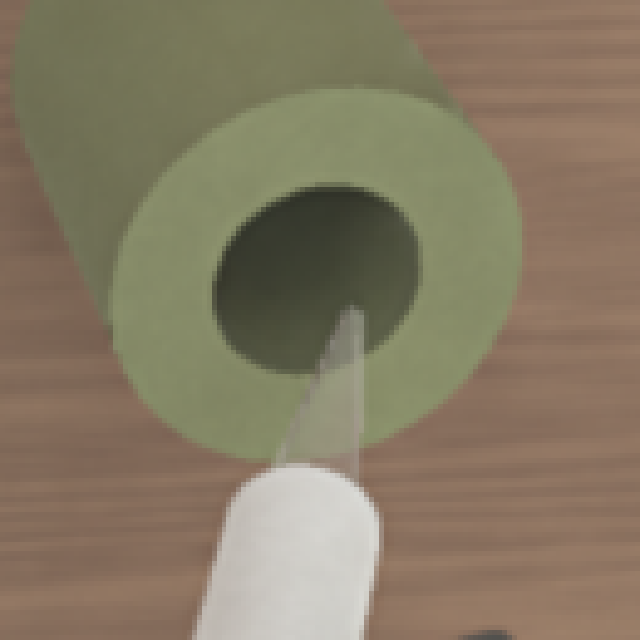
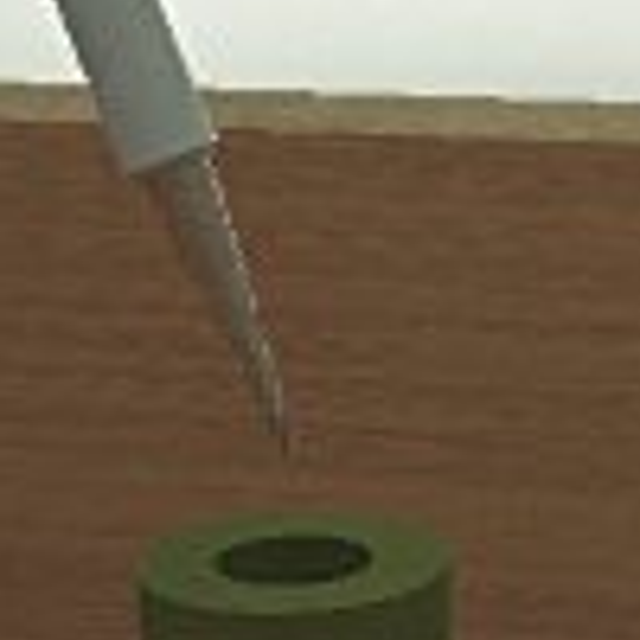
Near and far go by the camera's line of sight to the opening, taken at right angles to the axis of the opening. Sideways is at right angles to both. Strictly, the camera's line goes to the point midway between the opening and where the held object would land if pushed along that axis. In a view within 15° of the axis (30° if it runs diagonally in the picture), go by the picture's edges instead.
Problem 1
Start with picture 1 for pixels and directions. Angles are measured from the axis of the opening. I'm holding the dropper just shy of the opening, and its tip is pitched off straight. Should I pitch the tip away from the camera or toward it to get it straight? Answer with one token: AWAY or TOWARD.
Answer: TOWARD

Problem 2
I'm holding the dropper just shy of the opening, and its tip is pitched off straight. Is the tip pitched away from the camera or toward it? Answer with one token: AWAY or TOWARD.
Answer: AWAY

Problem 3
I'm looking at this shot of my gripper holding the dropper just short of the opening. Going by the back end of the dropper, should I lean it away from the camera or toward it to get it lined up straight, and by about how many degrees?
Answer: Away from the camera, 12.8°

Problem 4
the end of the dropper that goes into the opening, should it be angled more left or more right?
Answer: left

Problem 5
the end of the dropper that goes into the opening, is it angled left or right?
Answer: right

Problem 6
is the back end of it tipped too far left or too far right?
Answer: left

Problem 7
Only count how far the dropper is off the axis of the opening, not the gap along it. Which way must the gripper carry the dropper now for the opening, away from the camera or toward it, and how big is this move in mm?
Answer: Away from the camera, 2.0 mm.
